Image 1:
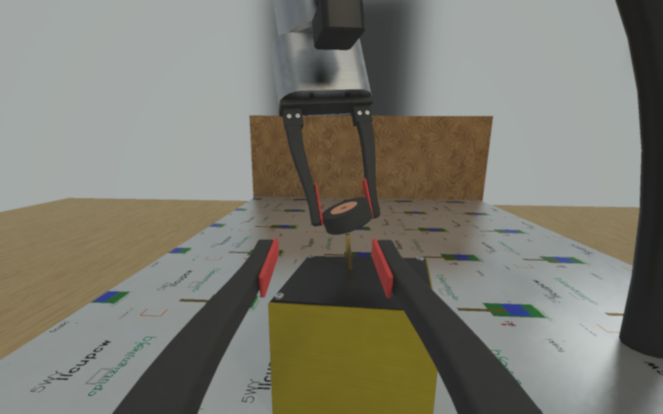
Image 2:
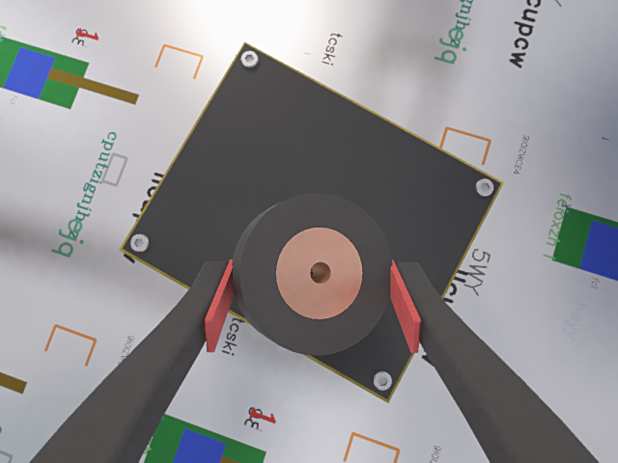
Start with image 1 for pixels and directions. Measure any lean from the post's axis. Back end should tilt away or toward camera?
away

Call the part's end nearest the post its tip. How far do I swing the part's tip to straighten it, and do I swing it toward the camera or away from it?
6°, toward the camera

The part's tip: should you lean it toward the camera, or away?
toward

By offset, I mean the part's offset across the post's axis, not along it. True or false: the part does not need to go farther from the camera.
True

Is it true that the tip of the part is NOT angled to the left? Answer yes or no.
yes

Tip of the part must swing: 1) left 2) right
1

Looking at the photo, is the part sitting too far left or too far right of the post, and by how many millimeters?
Too far right, 2.6 mm
